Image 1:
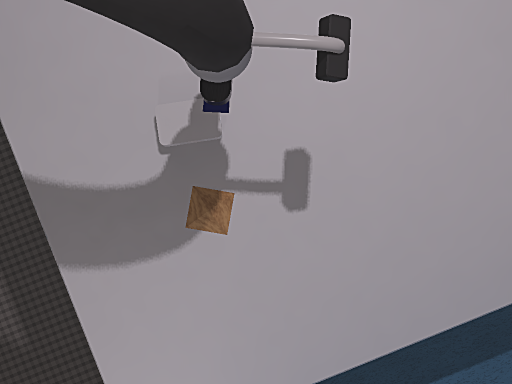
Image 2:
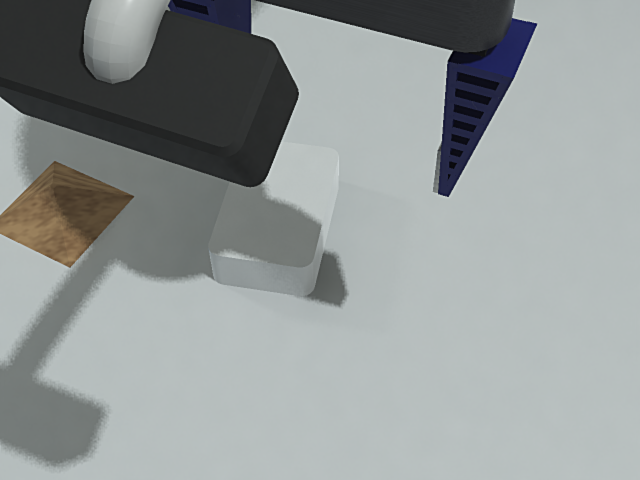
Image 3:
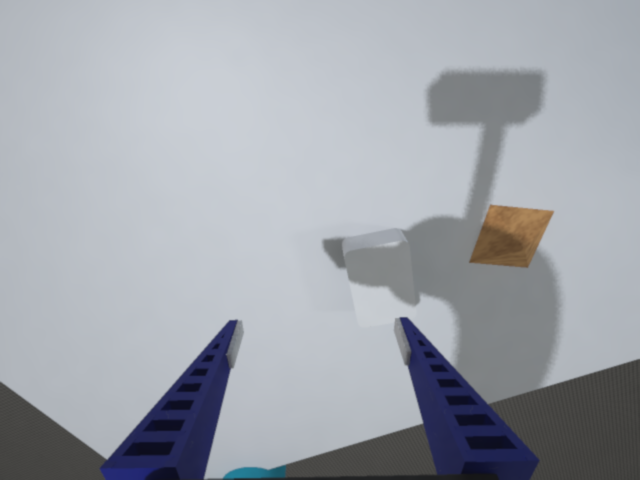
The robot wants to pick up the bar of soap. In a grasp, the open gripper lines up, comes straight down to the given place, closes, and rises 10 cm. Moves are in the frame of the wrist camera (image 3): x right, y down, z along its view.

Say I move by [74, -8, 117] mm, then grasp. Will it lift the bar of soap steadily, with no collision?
No

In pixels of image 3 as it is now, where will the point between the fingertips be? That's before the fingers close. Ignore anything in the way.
[402, 280]

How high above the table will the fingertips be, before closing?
14 mm
